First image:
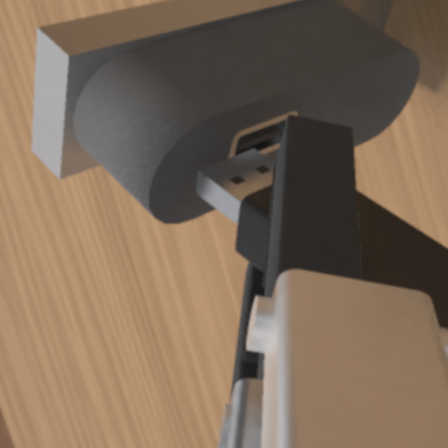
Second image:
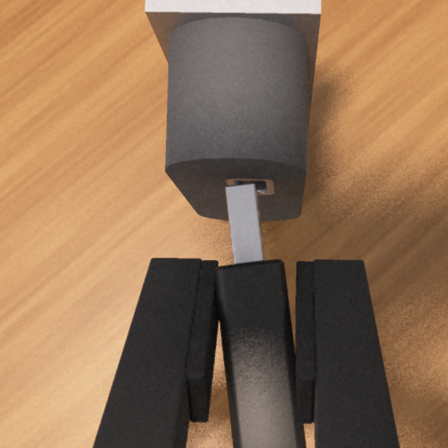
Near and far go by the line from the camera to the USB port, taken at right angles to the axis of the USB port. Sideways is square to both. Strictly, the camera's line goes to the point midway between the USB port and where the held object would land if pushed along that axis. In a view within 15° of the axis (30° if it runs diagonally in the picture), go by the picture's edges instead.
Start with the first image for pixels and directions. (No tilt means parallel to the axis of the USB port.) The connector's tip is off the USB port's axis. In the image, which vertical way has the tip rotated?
Down
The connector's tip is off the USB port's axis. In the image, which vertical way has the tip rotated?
Down
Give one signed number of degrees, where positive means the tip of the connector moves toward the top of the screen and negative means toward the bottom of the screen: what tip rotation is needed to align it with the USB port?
5
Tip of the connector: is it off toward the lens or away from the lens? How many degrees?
Away from the lens, 5°
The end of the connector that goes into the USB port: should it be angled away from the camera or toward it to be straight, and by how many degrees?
Toward the camera, 5°
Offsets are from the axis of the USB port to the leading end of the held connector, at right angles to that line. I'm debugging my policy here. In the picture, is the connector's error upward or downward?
Downward
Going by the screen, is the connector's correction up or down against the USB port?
The correction is up on the screen.
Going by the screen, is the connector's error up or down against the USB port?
The error is down on the screen.
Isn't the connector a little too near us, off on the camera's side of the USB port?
Yes
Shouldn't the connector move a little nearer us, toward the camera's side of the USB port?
No
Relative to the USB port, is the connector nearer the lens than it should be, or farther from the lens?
Nearer
